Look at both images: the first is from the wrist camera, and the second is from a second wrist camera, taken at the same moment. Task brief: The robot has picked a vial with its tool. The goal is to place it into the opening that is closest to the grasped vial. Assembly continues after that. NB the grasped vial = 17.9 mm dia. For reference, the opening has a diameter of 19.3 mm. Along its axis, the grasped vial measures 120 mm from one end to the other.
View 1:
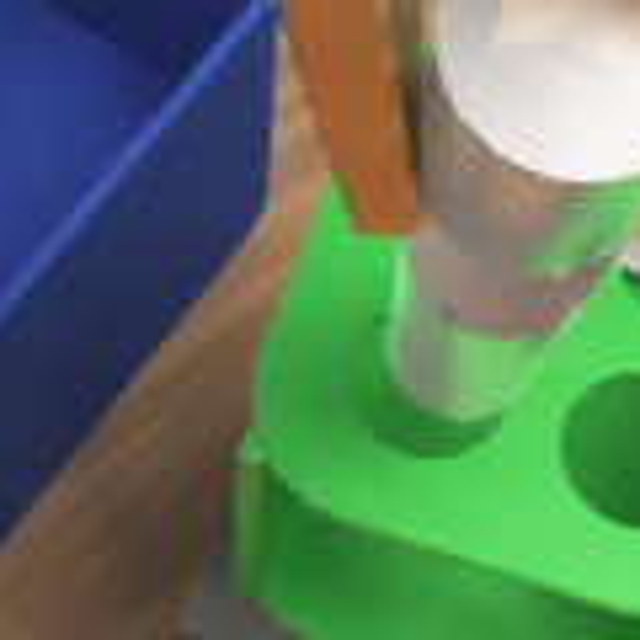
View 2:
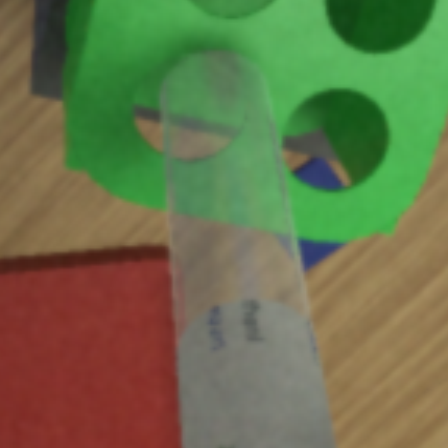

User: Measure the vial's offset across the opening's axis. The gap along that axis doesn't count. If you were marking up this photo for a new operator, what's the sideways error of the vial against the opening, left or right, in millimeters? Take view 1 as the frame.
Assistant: Right, 2.7 mm

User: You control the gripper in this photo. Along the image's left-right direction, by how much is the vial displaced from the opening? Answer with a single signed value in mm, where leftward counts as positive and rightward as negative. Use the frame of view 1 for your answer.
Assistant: -2.7 mm

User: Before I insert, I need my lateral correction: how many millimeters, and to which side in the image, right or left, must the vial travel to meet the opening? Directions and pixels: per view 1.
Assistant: 2.7 mm, left

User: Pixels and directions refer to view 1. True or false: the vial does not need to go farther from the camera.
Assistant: True

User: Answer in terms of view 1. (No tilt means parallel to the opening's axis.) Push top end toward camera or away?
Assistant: away

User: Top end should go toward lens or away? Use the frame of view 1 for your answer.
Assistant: away
